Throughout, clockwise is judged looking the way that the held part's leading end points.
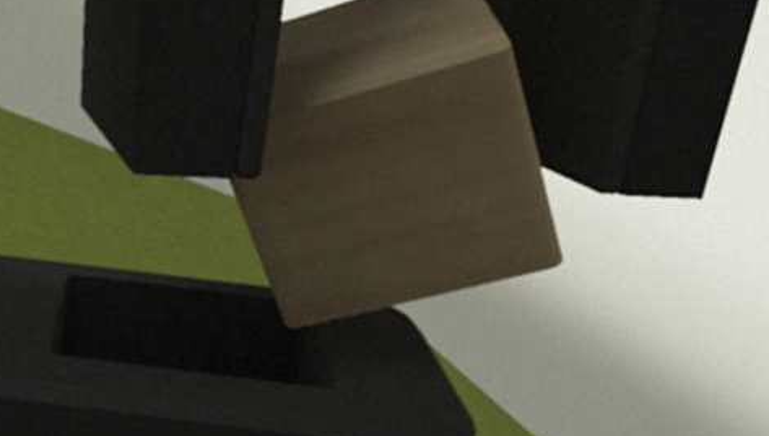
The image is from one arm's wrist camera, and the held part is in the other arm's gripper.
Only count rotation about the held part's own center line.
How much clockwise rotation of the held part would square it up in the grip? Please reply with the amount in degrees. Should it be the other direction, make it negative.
-17
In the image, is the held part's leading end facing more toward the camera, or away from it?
away
